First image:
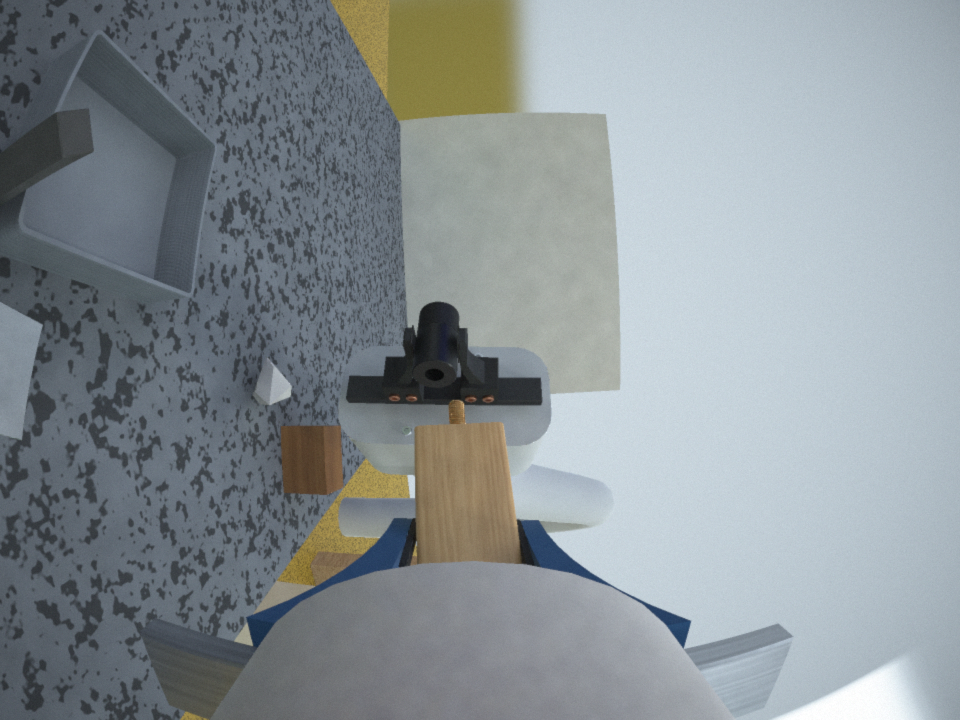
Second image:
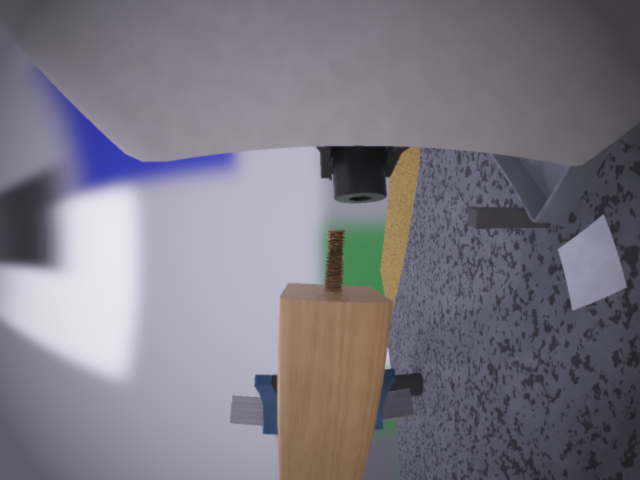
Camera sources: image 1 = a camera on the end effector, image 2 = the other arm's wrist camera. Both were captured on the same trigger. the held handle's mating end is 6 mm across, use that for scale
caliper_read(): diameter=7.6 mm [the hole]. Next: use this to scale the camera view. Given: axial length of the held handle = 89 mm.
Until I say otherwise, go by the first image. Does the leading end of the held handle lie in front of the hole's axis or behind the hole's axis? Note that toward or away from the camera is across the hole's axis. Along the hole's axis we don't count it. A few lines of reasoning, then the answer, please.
The first image: leading end at [456, 404], hole at [434, 374]
The second image: leading end at [336, 230], hole at [360, 198]
Let g be the gap along the axis, d the offset away from the first image's camera, and s the offset to the right in the first image
s ≈ 8.8 mm
In the first image it looks 10.4 mm out along the axis: 0.78 g + 0.62 d - 0.02 s = 10.4
In the second image it looks 9.0 mm out along the axis: 0.98 g - 0.19 d - 0.05 s = 9.0
Solving: g = 10.4 mm, d = 4.0 mm
Final answer: behind
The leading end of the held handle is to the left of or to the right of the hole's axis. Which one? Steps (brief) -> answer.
Leading end at [456, 404], hole at [434, 374]
Gap along the axis ≈ 10.4 mm
Pushed straight in, it lands at [456, 382]
Its miss has a component of 22.8 px to the right
Scale that way ≈ 2.59 px/mm
Offset = 22.8 / 2.59 = 8.8 mm
Final answer: right
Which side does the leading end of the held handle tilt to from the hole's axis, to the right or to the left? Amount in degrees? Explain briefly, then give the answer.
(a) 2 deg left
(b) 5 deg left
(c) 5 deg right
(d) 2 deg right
Leading end at [456, 404]
50 mm back along its center line: [465, 531]
If it were straight, that would be at [452, 532]
The difference has a component of 12.9 px to the right
At about 3.17 px/mm, that's 12.9 / 3.17 = 4.1 mm
Its back end leans asin(4.1 / 50) = 5° that way, so its leading end points to the left
Final answer: b
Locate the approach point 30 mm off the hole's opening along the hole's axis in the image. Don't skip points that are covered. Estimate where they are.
[429, 443]
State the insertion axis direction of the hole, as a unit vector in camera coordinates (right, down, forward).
[-0.01, -0.76, 0.65]
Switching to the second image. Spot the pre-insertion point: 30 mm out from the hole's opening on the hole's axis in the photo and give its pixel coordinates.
[363, 292]
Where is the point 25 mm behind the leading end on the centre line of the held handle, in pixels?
[331, 312]
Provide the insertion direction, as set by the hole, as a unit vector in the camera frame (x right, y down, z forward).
[-0.03, -1.00, 0.06]
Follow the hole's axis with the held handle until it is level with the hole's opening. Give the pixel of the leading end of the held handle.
[335, 196]
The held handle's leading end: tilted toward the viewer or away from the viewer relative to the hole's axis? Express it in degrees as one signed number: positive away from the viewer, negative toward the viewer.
-1
